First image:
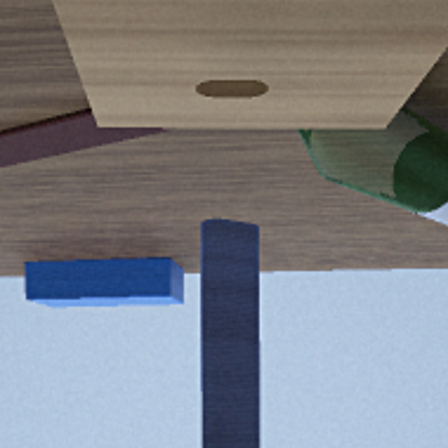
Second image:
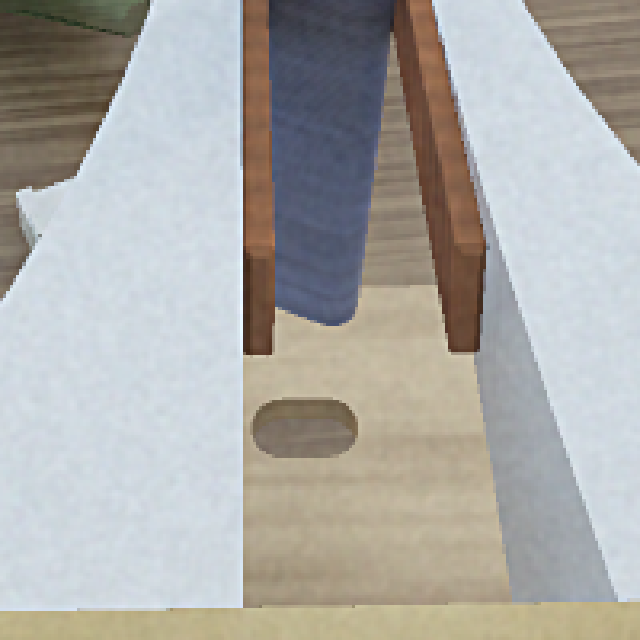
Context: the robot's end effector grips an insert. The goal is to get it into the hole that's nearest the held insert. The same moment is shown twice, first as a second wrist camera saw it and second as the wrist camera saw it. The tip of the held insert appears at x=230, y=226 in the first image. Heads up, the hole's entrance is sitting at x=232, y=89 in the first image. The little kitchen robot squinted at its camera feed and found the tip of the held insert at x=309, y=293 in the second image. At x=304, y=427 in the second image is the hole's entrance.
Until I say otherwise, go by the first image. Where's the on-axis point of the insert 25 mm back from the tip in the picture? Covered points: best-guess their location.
x=230, y=409
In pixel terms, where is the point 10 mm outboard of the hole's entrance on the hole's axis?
x=232, y=169
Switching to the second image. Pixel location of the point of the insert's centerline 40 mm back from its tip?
x=328, y=17
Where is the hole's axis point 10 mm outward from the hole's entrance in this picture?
x=306, y=366
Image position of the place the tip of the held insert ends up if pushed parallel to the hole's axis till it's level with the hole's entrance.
x=306, y=400
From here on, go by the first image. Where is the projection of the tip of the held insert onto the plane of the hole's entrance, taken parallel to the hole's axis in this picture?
x=229, y=97
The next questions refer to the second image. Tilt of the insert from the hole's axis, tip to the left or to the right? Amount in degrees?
Left, 1°
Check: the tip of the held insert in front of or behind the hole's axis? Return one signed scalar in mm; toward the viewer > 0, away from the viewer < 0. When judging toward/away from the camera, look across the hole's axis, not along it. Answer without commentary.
-2.6
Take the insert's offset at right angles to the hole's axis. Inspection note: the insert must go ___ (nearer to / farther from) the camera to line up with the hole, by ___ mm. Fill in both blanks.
Nearer to, 2.6 mm
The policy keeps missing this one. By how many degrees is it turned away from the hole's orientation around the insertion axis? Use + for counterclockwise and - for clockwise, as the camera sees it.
-22°
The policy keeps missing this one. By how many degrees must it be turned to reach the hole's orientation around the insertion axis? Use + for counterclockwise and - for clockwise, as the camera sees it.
22°
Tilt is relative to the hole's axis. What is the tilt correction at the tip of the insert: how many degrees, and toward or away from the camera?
9° toward the camera
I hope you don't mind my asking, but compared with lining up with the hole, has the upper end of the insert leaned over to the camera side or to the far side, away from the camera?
Camera side
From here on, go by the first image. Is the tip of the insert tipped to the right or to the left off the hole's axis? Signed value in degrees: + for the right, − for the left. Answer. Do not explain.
0
